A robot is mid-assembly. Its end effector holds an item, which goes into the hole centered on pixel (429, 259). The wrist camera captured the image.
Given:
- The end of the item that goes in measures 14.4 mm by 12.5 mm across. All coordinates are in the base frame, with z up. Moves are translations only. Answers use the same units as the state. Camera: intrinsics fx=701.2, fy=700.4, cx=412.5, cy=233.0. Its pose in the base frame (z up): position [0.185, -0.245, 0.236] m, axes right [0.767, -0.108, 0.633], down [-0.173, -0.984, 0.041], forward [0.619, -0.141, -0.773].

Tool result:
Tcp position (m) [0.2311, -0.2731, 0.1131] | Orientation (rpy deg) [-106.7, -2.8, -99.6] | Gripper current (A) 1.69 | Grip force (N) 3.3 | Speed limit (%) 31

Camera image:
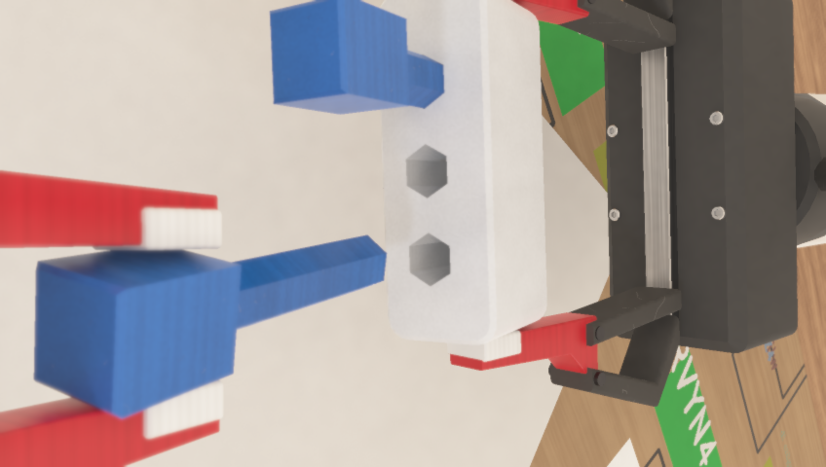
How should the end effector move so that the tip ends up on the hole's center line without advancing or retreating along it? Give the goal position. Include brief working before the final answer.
Now at [0.2311, -0.2731, 0.1131]
Move by [0.0029, -0.0009, 0.0085]
x: 0.2311 + 0.0029 = 0.2340
y: -0.2731 - 0.0009 = -0.2740
z: 0.1131 + 0.0085 = 0.1216
Answer: [0.2340, -0.2740, 0.1216]
